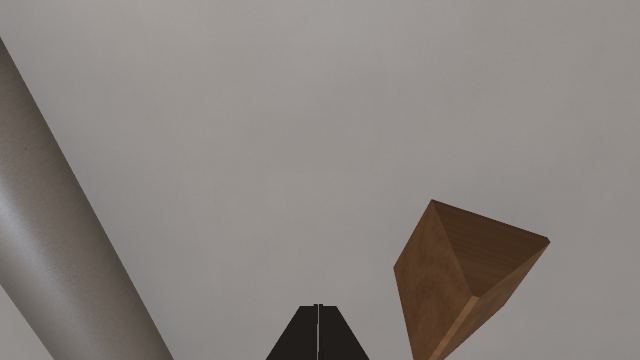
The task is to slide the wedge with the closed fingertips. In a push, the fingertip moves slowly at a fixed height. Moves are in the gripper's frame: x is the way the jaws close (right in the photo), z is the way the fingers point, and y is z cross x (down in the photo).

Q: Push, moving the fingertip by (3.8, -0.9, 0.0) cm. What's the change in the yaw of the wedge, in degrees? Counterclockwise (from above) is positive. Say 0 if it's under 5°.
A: -15

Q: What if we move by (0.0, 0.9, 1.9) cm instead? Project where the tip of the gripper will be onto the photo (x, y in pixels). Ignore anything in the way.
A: (318, 297)

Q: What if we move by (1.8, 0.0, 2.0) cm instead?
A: (372, 275)

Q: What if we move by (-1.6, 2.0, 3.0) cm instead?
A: (273, 300)

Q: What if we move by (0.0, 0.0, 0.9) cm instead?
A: (318, 298)
